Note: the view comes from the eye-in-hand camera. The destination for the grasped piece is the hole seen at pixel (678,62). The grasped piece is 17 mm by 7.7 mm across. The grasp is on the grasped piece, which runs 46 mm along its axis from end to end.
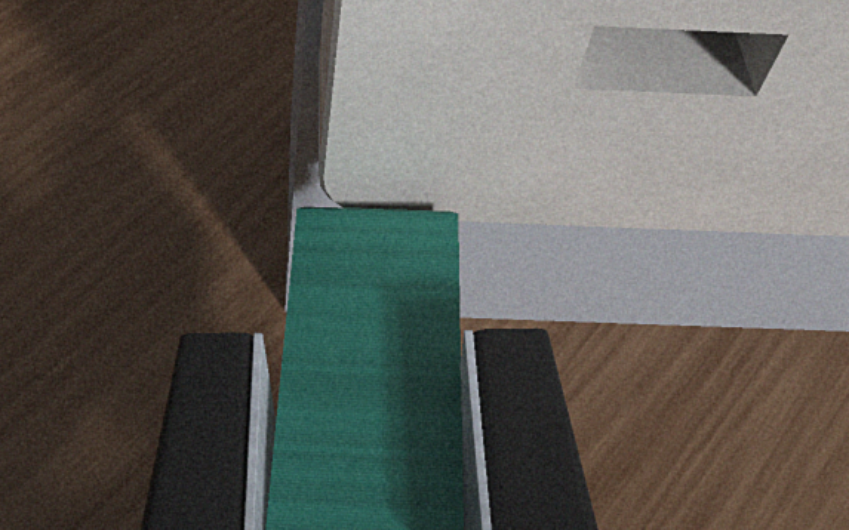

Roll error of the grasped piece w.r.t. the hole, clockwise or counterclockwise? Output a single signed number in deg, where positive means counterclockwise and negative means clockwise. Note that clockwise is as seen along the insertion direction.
6
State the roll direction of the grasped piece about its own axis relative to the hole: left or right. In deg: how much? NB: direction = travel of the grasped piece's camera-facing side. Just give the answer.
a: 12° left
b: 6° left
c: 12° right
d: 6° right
b
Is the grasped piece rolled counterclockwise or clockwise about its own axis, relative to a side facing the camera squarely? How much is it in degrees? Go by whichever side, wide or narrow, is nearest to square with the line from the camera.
counterclockwise, 1°
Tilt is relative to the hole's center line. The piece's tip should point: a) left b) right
a
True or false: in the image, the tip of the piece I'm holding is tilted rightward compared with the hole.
True
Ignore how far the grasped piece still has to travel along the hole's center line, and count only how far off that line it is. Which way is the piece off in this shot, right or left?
It's off to the left.
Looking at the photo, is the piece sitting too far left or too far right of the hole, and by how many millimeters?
Too far left, 31.5 mm
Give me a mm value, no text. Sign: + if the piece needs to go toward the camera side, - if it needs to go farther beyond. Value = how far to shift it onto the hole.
18.0
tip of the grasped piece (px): (377, 225)
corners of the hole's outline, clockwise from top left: (594, 25), (789, 34), (756, 96), (572, 88)
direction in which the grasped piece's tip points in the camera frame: [0.07, -0.75, 0.65]
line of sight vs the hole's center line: 50°
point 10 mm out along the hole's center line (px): (701, 146)
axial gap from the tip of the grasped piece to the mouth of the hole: 1.7 mm
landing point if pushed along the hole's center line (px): (377, 212)
